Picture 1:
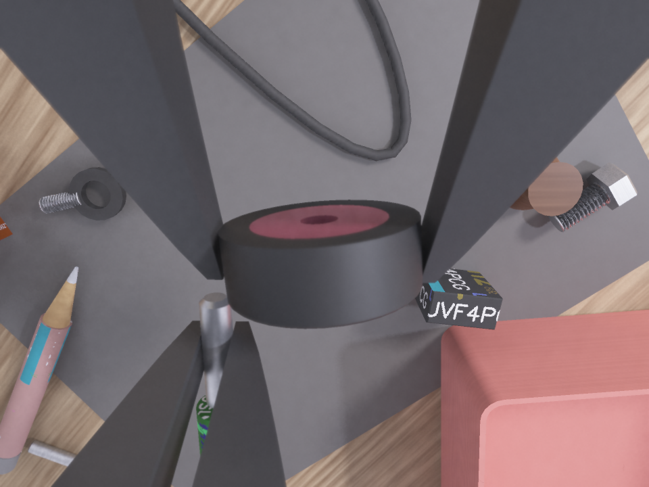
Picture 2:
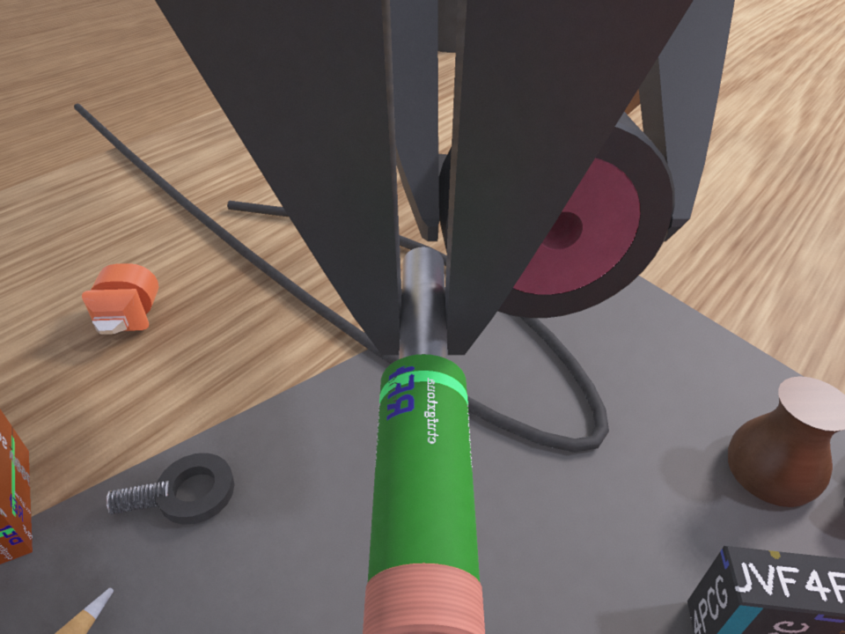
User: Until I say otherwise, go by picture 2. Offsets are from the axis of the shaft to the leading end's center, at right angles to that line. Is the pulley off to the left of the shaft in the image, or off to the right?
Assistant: It's off to the right.

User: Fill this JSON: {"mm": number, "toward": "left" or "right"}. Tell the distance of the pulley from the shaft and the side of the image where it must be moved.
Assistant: {"mm": 31, "toward": "left"}

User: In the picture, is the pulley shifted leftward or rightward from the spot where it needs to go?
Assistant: It's shifted rightward.

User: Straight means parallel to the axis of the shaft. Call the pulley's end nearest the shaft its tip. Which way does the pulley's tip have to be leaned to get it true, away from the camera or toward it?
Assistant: Away

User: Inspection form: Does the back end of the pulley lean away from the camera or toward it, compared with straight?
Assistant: The back end leans 2° away from the camera.

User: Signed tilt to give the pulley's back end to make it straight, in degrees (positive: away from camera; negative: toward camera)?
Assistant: -2°

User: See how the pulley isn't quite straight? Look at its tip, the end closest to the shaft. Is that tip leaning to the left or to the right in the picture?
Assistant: Right
